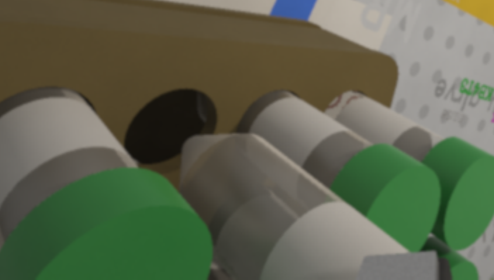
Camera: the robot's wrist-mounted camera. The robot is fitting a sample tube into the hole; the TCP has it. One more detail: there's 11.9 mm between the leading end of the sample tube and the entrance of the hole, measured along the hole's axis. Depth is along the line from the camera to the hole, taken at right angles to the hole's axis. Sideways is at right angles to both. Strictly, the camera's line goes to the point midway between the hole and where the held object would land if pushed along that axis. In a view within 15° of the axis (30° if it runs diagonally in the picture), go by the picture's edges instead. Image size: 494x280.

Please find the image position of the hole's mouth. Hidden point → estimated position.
(173, 131)
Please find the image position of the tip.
(193, 146)
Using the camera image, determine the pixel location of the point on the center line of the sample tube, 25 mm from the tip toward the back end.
(238, 189)
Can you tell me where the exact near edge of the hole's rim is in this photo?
(145, 104)
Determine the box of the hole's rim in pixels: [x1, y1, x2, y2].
[123, 88, 217, 174]
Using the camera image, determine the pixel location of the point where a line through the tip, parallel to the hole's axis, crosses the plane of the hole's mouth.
(176, 129)
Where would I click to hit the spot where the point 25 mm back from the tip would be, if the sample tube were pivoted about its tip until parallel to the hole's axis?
(238, 189)
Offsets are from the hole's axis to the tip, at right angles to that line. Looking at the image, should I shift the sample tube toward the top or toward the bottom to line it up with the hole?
Shift it toward the bottom of the image.
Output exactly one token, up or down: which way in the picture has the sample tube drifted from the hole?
up
